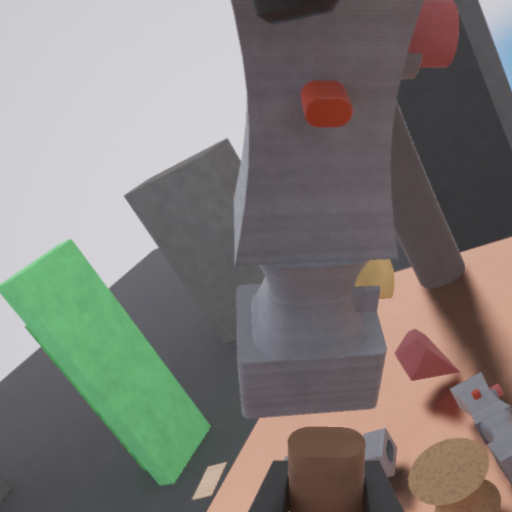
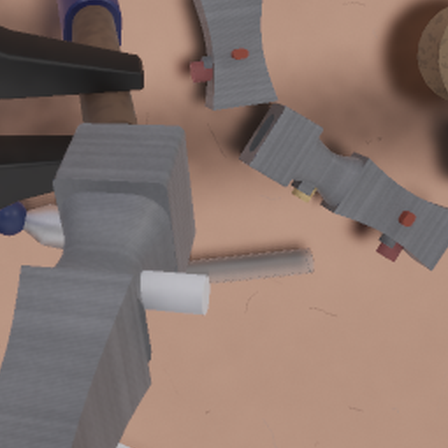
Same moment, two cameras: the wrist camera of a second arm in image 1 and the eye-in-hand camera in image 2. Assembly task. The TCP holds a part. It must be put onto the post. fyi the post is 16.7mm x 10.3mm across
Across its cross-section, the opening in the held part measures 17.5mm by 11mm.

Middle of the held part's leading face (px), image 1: (306, 374)
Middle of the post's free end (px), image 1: (326, 441)
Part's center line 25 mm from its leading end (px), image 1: (309, 285)
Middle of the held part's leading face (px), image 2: (137, 180)
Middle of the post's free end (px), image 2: (115, 153)
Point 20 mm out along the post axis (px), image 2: (126, 214)
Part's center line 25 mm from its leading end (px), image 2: (106, 270)
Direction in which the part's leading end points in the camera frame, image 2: [0.31, -0.60, 0.74]
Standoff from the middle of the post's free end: 15.1 mm
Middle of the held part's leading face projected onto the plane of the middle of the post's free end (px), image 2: (128, 136)
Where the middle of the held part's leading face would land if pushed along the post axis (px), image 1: (306, 433)

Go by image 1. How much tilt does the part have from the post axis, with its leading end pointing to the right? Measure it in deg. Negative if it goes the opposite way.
-2

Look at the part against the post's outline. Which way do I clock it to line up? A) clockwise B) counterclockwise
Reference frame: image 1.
A

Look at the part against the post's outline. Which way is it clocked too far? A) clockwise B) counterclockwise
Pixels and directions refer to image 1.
B

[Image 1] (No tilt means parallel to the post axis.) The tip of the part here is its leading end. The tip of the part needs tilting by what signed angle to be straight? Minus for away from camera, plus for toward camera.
+20°

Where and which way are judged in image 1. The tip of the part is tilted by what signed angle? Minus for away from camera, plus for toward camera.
-20°

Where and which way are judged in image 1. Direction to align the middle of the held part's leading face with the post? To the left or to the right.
Right

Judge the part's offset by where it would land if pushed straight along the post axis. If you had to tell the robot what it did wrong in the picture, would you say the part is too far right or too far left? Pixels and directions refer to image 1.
I'd say it's too far left.

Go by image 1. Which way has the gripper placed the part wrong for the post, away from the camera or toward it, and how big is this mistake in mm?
Away from the camera, 2.7 mm.
